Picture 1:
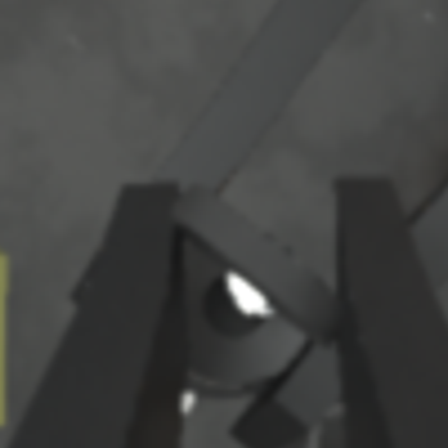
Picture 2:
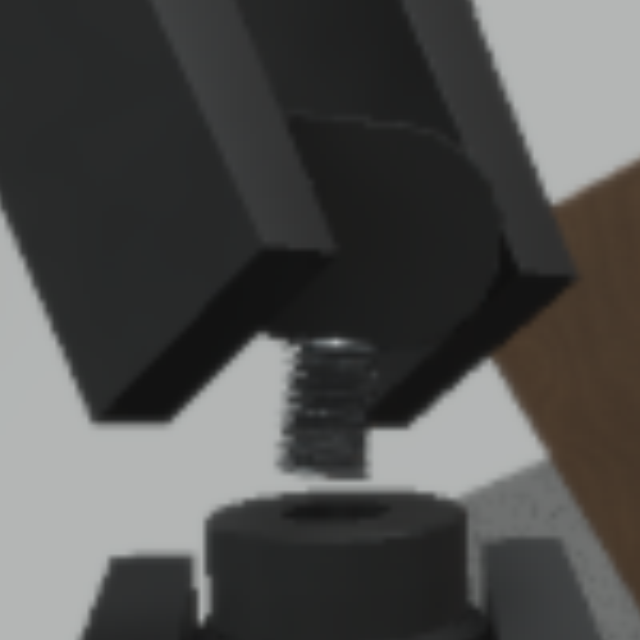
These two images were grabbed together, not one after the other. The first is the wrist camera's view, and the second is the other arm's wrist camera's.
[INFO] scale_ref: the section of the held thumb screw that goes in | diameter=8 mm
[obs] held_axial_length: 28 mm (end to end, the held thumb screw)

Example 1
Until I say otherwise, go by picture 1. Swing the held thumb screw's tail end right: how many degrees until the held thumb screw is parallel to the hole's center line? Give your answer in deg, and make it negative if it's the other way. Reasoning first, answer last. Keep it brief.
Leading end at (261,284)
20 mm back along its center line: (259,264)
If it were straight, that would be at (283,268)
The difference has a component of 23.8 px left
At about 8.41 px/mm, that's 23.8 / 8.41 = 2.8 mm
Its tail end leans asin(2.8 / 20) = 8° that way, so its leading end points right
=> 8

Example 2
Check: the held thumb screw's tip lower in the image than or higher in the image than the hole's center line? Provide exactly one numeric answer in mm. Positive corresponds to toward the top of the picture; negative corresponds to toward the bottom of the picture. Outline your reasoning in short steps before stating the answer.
Leading end at (261,284), hole at (235,304)
Gap along the axis ≈ 3.8 mm
Pushed straight in, it lands at (258,287)
Its miss has a component of 17.5 px toward the top of the picture
Scale that way ≈ 7.49 px/mm
Offset = 17.5 / 7.49 = 2.3 mm
=> 2.3

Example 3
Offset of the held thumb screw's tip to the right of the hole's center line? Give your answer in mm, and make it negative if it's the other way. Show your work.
Leading end at (261,284), hole at (235,304)
Gap along the axis ≈ 3.8 mm
Pushed straight in, it lands at (258,287)
Its miss has a component of 22.3 px right
Scale that way ≈ 7.44 px/mm
Offset = 22.3 / 7.44 = 3.0 mm
=> 3.0
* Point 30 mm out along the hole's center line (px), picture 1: (264,283)
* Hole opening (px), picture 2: (335,511)
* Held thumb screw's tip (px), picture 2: (322,473)
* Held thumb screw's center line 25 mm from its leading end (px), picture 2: (348,155)
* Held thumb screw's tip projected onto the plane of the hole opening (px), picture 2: (324,520)

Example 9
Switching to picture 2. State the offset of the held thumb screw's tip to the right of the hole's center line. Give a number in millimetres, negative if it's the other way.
-0.9

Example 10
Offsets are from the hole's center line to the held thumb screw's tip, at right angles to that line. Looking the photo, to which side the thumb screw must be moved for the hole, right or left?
Right

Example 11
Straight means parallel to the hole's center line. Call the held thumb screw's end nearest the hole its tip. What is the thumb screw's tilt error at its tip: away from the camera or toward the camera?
The tip is off by 4° toward the camera.

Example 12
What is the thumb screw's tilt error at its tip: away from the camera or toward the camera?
The tip is off by 4° toward the camera.
